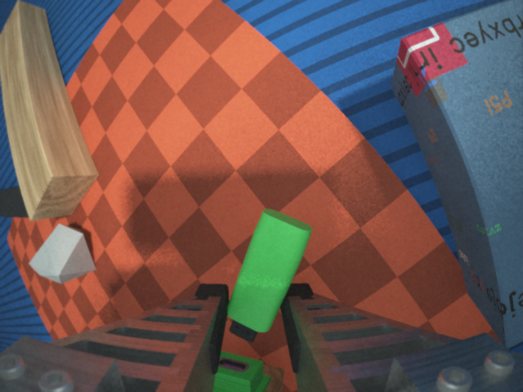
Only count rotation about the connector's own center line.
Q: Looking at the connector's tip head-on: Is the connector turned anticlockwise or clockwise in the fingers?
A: anticlockwise
